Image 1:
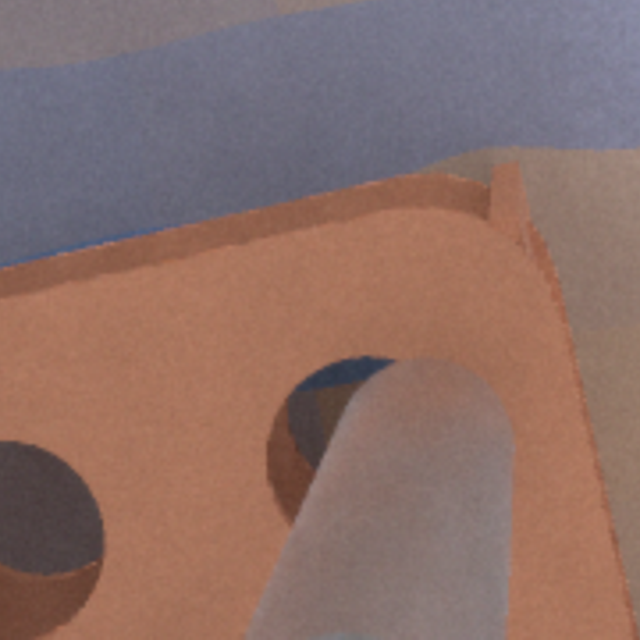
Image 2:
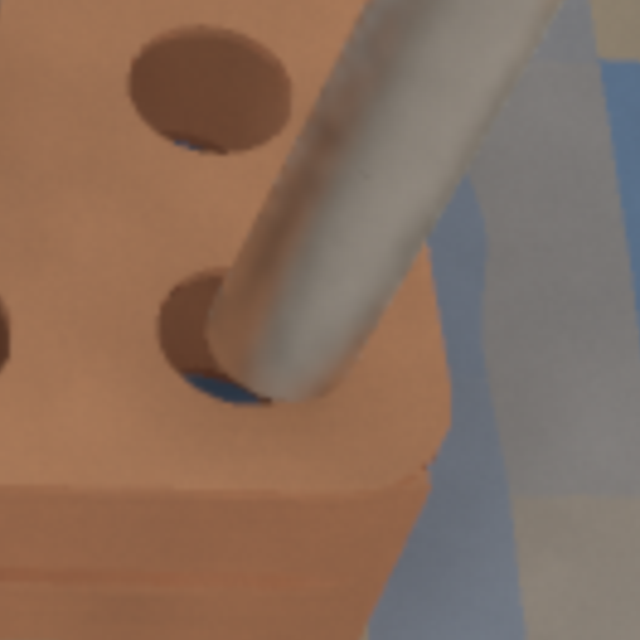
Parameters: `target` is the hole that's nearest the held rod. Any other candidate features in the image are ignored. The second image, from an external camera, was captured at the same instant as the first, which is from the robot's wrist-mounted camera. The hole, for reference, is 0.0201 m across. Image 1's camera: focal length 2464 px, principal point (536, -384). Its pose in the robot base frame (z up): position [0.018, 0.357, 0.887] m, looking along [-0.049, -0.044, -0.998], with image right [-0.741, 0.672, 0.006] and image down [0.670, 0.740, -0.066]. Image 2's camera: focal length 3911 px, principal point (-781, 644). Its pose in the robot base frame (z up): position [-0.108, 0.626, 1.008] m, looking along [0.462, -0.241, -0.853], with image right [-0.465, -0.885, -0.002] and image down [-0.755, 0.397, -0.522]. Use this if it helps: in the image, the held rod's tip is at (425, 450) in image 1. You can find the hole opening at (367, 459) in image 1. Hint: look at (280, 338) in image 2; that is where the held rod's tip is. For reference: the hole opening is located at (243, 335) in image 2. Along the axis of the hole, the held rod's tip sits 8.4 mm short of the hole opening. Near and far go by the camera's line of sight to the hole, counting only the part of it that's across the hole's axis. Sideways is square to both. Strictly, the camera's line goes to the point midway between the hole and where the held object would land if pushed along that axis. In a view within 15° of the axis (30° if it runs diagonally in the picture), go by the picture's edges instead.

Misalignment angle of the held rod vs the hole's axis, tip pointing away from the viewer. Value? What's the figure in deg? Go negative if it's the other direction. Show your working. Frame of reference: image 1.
If it were straight, the held rod would be seen about 15° from end-on
It's seen about 11° from end-on
Its tail end leans 15 - 11 = 4° toward the viewer, so its tip points away from the viewer
Final answer: 4

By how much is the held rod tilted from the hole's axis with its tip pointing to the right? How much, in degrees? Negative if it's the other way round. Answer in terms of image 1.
1

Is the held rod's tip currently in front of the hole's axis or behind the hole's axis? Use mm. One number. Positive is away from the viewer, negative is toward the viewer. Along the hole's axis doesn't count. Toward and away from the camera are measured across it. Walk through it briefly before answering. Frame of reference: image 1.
Image 1: tip at (425, 450), hole at (367, 459)
Image 2: tip at (280, 338), hole at (243, 335)
Let g be the gap along the axis, d the offset away from image 1's camera, and s the offset to the right in image 1
s ≈ 5.4 mm
In image 1 it looks -1.9 mm out along the axis: 0.27 g + 0.96 d - 0.04 s = -1.9
In image 2 it looks 0.9 mm out along the axis: 0.62 g + 0.02 d - 0.78 s = 0.9
Solving: g = 8.4 mm, d = -4.1 mm
Final answer: -4.1

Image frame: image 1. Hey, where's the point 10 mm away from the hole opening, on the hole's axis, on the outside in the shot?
(360, 488)

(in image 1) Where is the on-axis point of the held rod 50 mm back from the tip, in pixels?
(395, 575)

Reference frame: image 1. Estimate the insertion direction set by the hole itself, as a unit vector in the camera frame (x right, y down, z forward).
[-0.01, 0.07, 1.00]

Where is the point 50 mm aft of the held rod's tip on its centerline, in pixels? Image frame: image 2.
(432, 58)

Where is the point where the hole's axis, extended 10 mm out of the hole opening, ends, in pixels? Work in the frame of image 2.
(262, 283)

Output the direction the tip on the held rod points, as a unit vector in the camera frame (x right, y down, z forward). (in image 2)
[-0.08, 0.51, 0.86]

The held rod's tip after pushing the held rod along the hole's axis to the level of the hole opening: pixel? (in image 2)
(263, 381)

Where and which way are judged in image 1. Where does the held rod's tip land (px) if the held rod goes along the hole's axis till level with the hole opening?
(428, 427)
